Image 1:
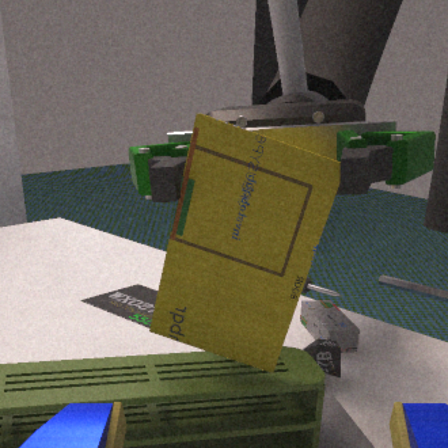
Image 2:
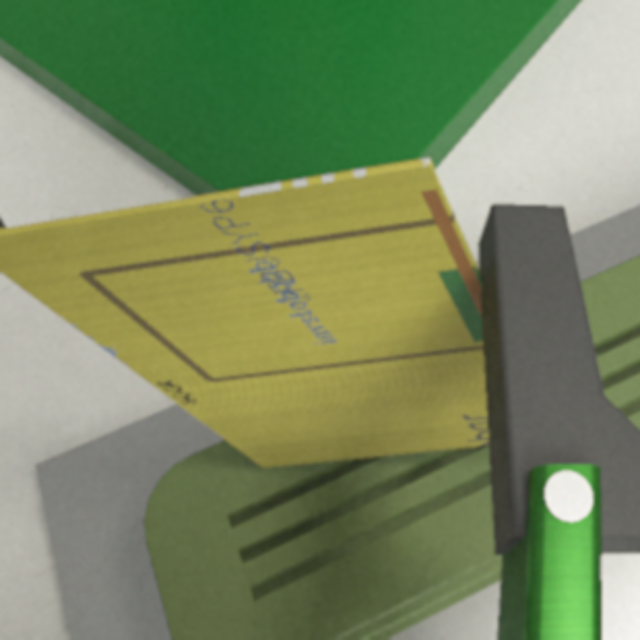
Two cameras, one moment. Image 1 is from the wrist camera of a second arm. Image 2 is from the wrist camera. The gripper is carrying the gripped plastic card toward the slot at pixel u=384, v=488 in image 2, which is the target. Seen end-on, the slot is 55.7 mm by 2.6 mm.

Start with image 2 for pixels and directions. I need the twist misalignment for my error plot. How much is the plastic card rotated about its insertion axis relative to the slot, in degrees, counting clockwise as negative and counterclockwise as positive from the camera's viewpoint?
-23.5°

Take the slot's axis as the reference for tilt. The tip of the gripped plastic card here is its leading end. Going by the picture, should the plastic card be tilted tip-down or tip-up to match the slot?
tip-up

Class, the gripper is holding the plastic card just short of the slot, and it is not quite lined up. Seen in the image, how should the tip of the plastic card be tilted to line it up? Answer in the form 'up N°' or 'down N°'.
up 2.2°

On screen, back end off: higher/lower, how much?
Higher, 2.2°

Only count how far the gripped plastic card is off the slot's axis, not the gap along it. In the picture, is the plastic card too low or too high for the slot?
It's too high in the picture.

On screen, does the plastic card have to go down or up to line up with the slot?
Down

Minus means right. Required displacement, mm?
4 mm

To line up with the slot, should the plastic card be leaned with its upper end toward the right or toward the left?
Its upper end should be leaned toward the right.

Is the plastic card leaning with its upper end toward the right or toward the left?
Its upper end is leaning toward the left.
